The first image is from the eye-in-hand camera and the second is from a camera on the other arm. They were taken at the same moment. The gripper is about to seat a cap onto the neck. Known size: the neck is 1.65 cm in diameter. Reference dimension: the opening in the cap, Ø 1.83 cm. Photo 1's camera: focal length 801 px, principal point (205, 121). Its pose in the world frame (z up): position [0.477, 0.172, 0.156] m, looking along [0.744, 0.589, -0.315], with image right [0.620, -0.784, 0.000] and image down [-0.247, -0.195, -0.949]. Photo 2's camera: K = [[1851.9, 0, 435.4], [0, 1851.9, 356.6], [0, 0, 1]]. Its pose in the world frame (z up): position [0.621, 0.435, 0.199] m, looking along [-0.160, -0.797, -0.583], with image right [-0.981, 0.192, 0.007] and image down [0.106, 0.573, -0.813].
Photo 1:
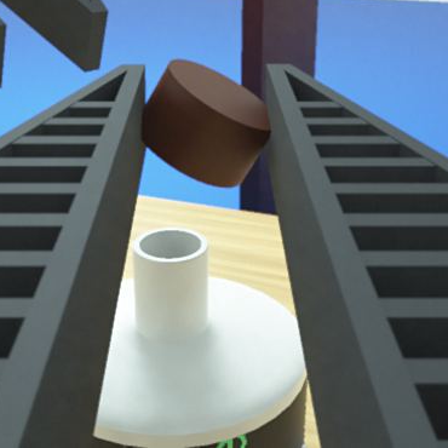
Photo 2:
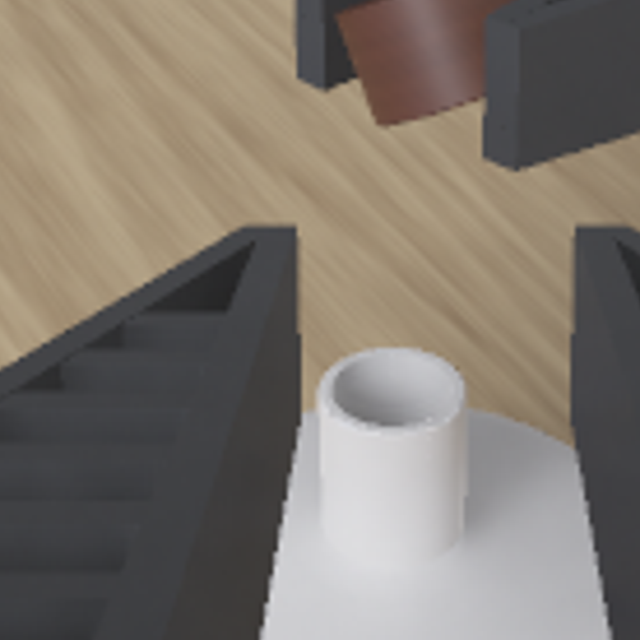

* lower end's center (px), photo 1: (188, 151)
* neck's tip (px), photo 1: (170, 243)
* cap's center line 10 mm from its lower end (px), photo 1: (215, 106)
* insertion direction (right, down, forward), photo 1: [0.00, 0.95, 0.31]
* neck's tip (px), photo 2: (392, 389)
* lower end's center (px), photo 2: (471, 91)
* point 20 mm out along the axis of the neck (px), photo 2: (391, 234)
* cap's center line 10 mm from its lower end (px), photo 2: (440, 3)
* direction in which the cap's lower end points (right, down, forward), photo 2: [0.34, 0.91, 0.22]
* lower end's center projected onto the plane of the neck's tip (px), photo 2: (467, 304)
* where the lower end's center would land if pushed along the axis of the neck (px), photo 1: (189, 287)
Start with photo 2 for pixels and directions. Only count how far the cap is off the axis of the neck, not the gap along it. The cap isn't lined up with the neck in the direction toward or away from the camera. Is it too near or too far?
Too far
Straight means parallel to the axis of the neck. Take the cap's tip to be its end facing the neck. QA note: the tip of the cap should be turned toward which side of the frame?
Left
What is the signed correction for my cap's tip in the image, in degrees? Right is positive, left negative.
-20°
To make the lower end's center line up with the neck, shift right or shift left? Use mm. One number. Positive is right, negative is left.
-8
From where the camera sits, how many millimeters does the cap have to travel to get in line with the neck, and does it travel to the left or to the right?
8 mm, to the left
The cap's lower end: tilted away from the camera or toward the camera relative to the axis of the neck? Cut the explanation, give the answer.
toward
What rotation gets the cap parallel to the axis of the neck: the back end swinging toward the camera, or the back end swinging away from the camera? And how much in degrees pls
toward, 22 degrees
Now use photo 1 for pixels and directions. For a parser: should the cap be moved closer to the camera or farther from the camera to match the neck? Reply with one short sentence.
It should be moved farther from the camera.
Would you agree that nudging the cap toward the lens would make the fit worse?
Yes
